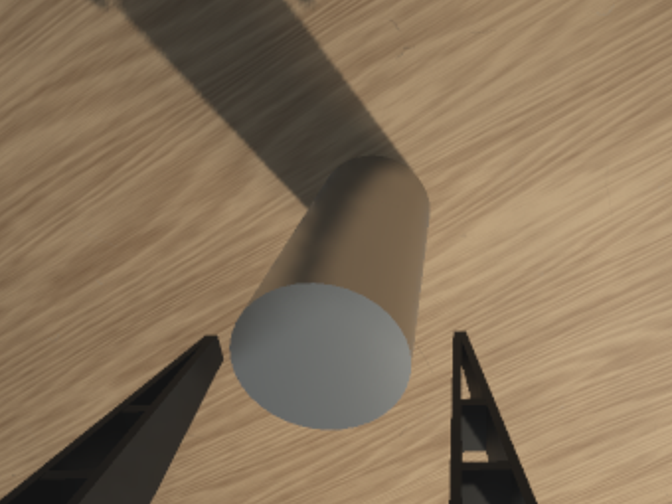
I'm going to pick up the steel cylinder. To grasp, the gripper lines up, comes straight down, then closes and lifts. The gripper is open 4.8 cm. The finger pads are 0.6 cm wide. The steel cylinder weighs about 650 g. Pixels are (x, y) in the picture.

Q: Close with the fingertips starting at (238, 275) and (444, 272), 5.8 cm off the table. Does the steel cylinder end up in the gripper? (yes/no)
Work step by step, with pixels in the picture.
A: Way in: clear.
The fingers overlap it by 2.6 cm from their tips.
Width at the pads: 3.5 cm
Once gripped, the pads press on it head-on.
Weight: about 650 g
Center of mass: (355, 266), 0.6 cm horizontally from the middle of where it's gripped
The pads can hold that.
Answer: yes
